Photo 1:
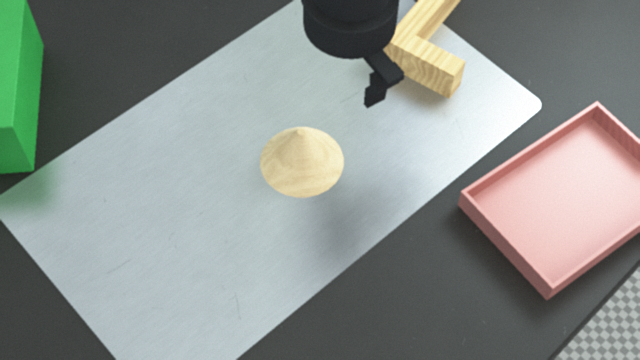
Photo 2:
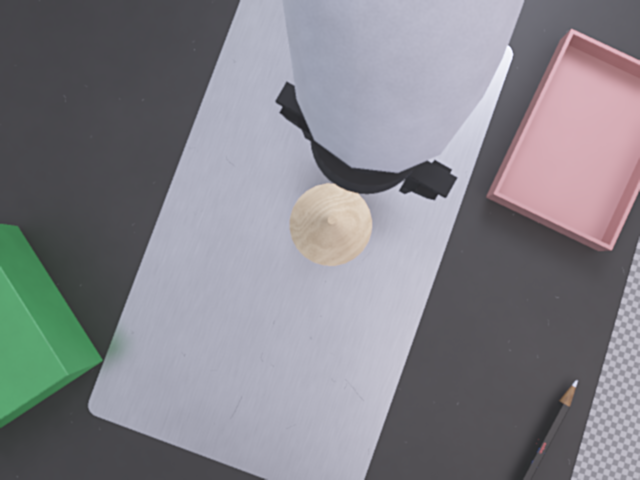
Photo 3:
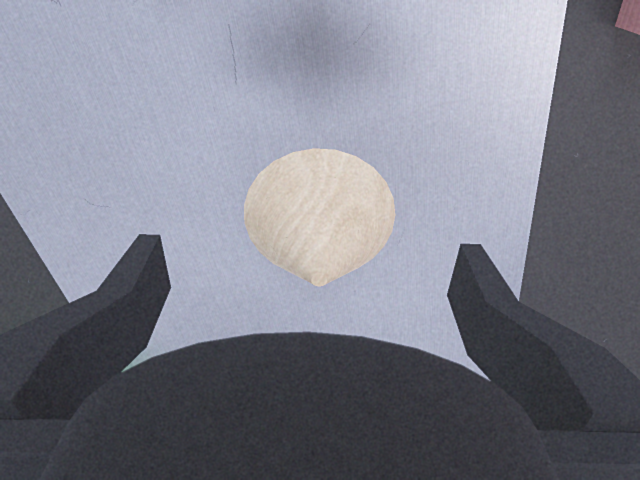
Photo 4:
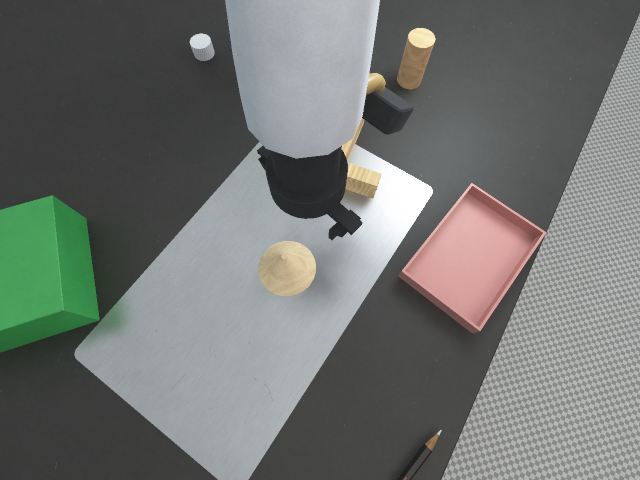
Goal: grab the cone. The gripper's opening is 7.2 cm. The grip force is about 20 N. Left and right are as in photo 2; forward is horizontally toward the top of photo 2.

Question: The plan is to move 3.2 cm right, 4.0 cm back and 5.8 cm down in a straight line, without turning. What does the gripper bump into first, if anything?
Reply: Nothing
